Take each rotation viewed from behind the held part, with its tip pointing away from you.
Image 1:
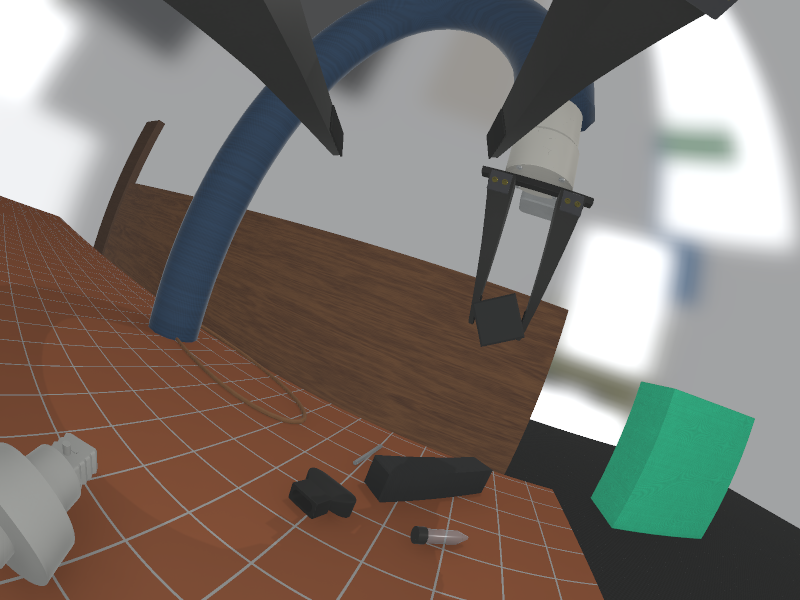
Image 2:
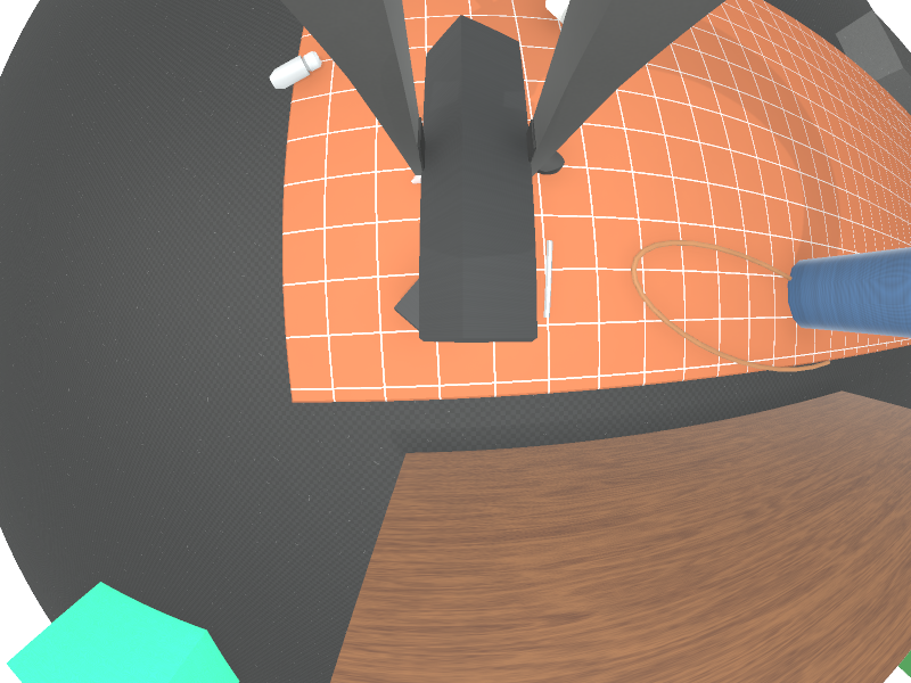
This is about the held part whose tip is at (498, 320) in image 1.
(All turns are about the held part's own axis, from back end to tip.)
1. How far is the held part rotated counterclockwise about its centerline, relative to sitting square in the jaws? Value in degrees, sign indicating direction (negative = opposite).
-31.2
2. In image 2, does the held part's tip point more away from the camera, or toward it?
away
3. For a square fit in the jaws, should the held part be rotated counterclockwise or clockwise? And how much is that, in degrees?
31.2 degrees counterclockwise
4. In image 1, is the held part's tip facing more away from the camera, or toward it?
toward
